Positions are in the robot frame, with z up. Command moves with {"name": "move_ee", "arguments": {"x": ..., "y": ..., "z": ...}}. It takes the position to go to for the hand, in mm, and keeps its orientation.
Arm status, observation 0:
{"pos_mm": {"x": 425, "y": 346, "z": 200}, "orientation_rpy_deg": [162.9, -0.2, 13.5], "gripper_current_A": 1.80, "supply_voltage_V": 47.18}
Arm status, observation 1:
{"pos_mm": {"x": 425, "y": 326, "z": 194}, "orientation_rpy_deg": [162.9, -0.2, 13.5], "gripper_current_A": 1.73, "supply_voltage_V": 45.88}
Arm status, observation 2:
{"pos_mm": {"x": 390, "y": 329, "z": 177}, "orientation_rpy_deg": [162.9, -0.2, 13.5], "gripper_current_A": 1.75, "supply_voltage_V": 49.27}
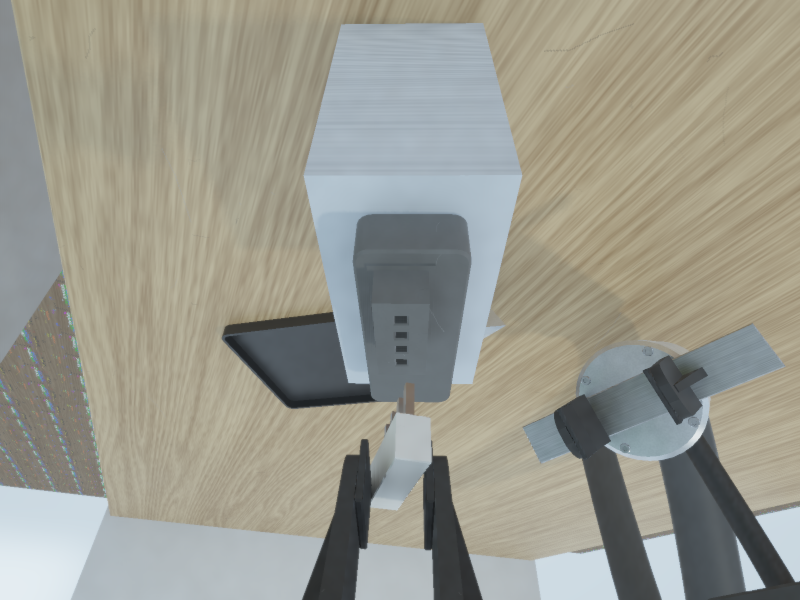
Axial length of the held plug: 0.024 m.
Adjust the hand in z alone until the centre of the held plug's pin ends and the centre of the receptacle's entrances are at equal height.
{"name": "move_ee", "arguments": {"x": 390, "y": 329, "z": 158}}

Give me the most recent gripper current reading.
1.75 A

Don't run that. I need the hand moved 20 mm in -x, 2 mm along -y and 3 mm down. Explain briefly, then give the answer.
Now at {"x": 390, "y": 329, "z": 177}
Move by {"x": -20, "y": -2, "z": -3}
x: 390 - 20 = 370
y: 329 - 2 = 327
z: 177 - 3 = 174
Final answer: {"name": "move_ee", "arguments": {"x": 370, "y": 327, "z": 174}}
